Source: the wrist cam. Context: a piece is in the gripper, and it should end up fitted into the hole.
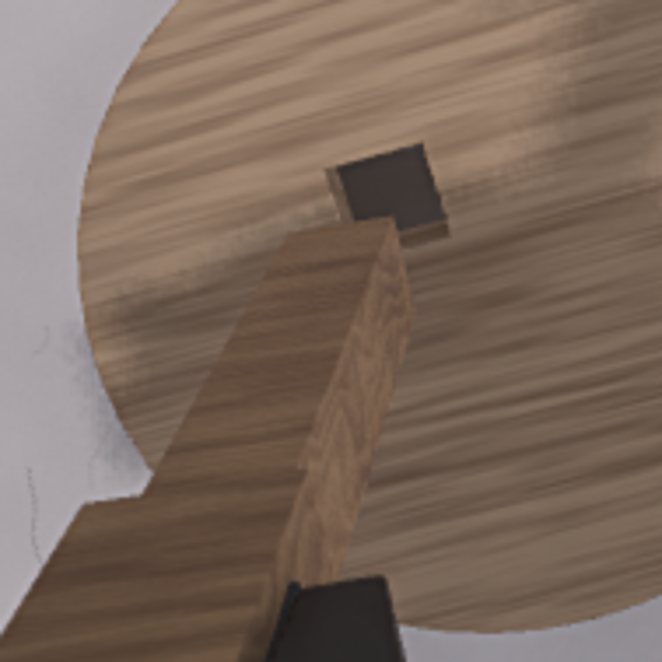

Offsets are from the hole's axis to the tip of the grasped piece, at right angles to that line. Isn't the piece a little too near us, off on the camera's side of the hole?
No
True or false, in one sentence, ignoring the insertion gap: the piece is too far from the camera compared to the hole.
True, it is too far from the camera.
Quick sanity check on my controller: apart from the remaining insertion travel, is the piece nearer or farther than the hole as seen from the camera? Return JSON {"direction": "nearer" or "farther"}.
{"direction": "farther"}
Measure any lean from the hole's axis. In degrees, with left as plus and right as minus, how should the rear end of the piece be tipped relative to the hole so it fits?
-3°
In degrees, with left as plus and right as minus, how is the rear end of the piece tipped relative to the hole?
+3°
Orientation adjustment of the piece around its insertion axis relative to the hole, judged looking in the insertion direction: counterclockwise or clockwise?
counterclockwise
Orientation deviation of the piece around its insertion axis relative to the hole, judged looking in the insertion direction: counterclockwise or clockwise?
clockwise
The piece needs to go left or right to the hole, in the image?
Right
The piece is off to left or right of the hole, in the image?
Left
